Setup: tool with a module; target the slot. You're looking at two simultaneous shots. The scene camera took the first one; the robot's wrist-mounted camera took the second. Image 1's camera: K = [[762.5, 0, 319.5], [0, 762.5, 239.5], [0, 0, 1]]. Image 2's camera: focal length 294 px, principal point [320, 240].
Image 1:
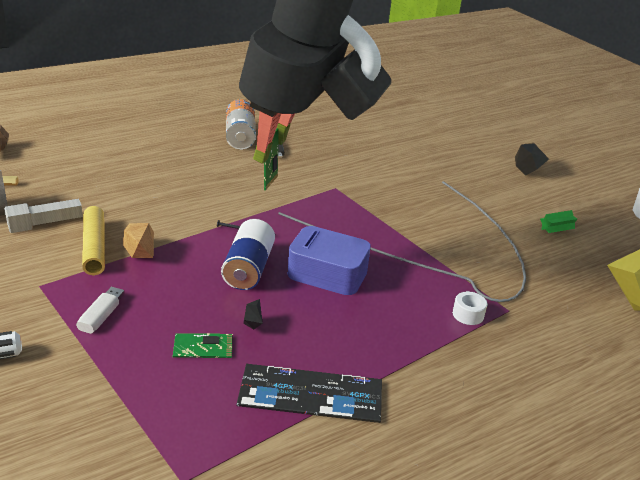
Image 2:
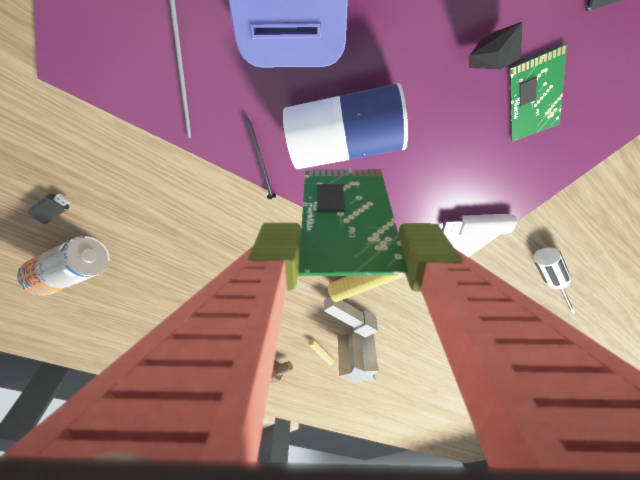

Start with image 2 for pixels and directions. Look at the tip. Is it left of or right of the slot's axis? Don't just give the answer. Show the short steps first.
Tip at [342, 171], slot at [285, 31]
Gap along the axis ≈ 58.1 mm
Pushed straight in, it lands at [337, 108]
Its miss has a component of 50.8 px right
Scale that way ≈ 2.25 px/mm
Offset = 50.8 / 2.25 = 22.6 mm
Final answer: Right
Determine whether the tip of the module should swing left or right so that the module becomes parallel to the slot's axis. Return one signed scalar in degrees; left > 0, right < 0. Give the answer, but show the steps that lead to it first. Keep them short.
Tip at [342, 171]
30 mm back along its center line: [349, 233]
If it were straight, that would be at [348, 230]
The difference has a component of 1.3 px right
At about 3.82 px/mm, that's 1.3 / 3.82 = 0.3 mm
Its tail end leans asin(0.3 / 30) = 1° that way, so its tip points left
Final answer: -1
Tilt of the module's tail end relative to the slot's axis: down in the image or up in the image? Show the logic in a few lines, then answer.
Tip at [342, 171]
30 mm back along its center line: [349, 233]
If it were straight, that would be at [348, 230]
The difference has a component of 2.9 px down in the image
At about 2.86 px/mm, that's 2.9 / 2.86 = 1.0 mm
Its tail end leans asin(1.0 / 30) = 2° that way, so its tip points up in the image
Final answer: Down
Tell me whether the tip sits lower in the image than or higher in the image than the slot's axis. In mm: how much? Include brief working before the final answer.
Tip at [342, 171], slot at [285, 31]
Gap along the axis ≈ 58.1 mm
Pushed straight in, it lands at [337, 108]
Its miss has a component of 76.9 px down in the image
Scale that way ≈ 2.52 px/mm
Offset = 76.9 / 2.52 = 30.5 mm
Final answer: 30.5 mm lower
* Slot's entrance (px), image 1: [311, 238]
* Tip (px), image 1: [271, 183]
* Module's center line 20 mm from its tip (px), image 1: [271, 161]
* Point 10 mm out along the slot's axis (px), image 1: [312, 228]
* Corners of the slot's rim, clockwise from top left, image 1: [315, 230], [317, 231], [307, 246], [304, 245]
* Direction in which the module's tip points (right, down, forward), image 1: [-0.04, 0.83, 0.56]
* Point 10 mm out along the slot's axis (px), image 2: [282, 35]
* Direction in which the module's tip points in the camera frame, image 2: [0.00, -0.71, 0.70]
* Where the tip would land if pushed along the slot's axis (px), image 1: [268, 242]
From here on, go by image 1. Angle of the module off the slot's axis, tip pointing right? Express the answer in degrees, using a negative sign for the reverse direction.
2
